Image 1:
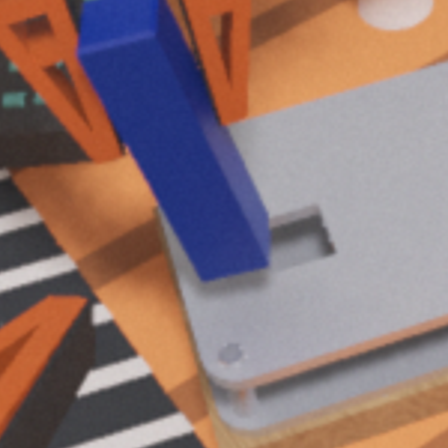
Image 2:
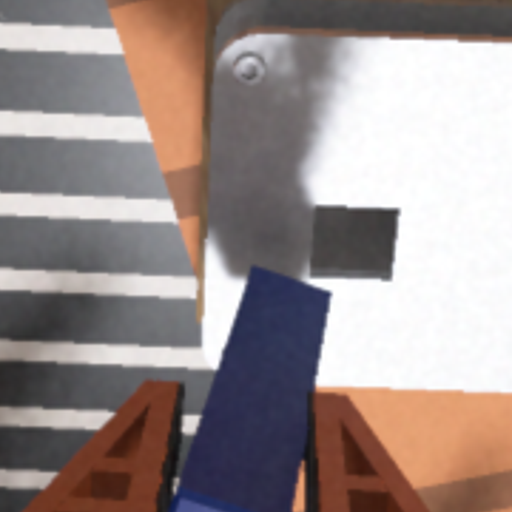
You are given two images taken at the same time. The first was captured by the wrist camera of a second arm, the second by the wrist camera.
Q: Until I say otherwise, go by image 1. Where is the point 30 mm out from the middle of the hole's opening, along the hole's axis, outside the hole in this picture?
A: [274, 137]

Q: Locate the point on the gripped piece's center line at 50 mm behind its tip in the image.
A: [140, 61]

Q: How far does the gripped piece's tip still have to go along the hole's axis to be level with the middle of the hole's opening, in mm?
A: 10.2 mm

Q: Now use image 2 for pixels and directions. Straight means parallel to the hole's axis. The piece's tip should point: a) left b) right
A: a

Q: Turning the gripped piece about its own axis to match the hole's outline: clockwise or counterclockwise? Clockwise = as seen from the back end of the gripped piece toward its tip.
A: Counterclockwise

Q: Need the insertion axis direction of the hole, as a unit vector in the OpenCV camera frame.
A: [0.01, -0.47, 0.88]

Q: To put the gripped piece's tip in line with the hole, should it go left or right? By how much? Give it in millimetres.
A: Right, 12.9 mm

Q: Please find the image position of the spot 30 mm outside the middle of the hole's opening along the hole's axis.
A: [371, 349]

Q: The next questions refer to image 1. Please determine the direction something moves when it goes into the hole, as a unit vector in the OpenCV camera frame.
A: [0.06, 0.68, 0.73]

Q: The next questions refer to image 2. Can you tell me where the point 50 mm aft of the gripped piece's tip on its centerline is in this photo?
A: [230, 499]

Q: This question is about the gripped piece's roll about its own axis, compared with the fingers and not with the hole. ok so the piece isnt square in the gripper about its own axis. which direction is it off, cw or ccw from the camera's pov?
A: cw

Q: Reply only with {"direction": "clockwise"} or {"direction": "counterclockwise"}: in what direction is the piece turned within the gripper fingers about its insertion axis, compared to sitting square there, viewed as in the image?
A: {"direction": "clockwise"}

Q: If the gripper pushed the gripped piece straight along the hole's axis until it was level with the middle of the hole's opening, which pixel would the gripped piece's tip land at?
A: [279, 277]

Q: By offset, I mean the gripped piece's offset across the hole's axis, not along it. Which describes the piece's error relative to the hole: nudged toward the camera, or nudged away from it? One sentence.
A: It's nudged away from the camera.

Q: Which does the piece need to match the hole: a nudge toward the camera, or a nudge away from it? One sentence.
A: It needs a nudge toward the camera.

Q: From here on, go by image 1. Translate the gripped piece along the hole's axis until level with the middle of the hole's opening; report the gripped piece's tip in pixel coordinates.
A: [245, 282]

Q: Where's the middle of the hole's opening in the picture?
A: [294, 238]

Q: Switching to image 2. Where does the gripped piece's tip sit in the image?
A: [280, 311]

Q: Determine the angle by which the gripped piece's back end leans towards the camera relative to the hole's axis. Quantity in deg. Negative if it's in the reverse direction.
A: +7

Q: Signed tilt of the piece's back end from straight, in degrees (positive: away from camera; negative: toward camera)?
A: -7°

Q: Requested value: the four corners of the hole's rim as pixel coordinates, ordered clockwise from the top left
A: [315, 204], [401, 207], [392, 281], [308, 278]

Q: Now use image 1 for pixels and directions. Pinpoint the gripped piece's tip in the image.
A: [237, 250]

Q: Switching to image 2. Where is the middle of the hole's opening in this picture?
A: [354, 243]

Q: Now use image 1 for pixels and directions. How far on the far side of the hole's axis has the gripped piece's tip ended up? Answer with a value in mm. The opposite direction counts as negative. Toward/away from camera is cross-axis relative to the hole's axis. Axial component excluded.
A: -8.1

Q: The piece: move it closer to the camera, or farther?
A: Farther

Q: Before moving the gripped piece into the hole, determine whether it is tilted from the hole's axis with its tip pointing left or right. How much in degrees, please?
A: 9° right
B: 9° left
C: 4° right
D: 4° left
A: A

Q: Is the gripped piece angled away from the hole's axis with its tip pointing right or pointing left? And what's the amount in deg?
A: Right, 9°
